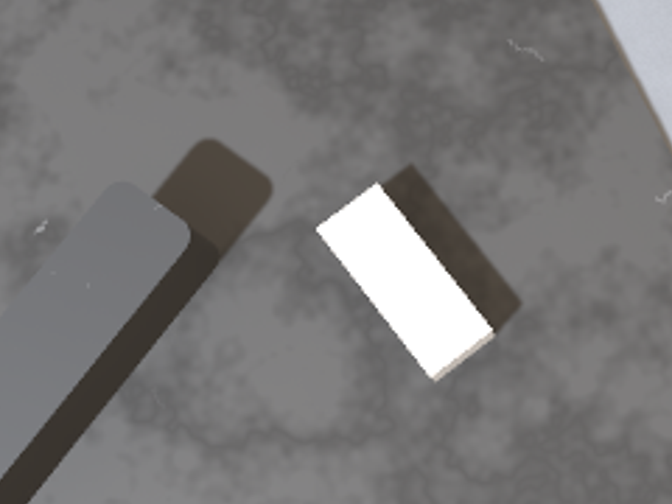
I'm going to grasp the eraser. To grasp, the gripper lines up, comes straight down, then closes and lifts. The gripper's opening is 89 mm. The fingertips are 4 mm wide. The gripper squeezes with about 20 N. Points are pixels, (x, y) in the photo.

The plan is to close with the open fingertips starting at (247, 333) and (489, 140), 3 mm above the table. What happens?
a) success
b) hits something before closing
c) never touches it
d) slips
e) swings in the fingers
a
